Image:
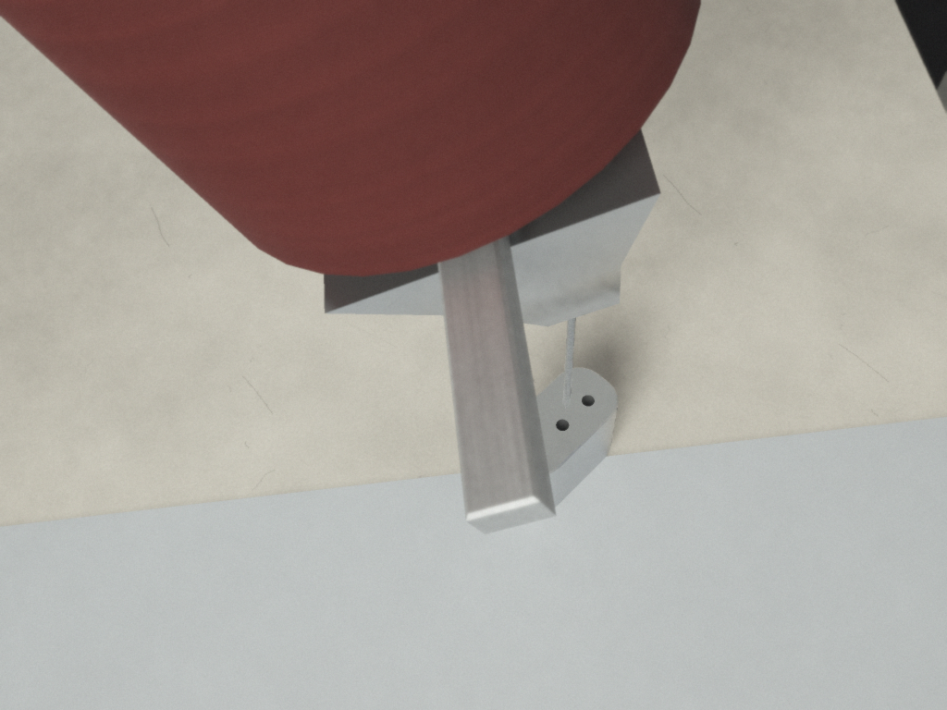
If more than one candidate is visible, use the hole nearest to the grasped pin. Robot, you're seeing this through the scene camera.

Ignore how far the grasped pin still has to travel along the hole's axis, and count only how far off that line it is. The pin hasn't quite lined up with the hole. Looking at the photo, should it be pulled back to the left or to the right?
It should be pulled back to the left.
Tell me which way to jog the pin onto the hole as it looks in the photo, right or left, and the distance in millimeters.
Left, 1 millimeter
